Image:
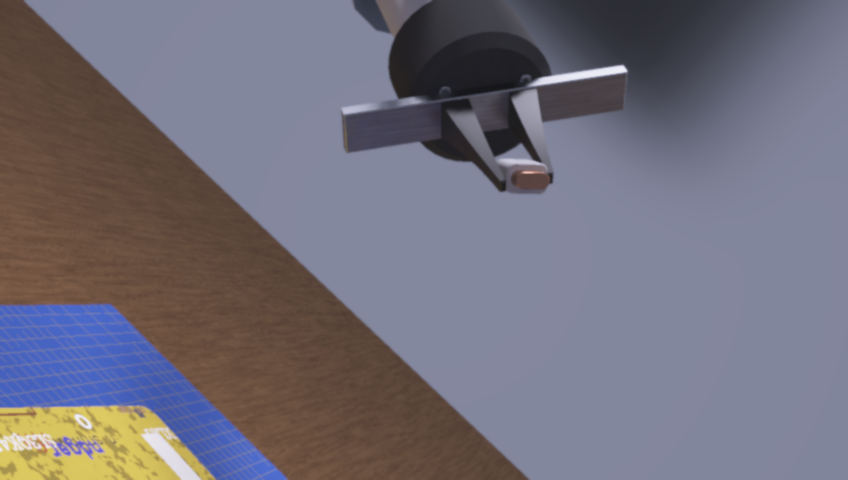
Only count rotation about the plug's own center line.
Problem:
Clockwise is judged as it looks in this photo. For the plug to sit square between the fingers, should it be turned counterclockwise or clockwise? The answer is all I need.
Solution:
counterclockwise
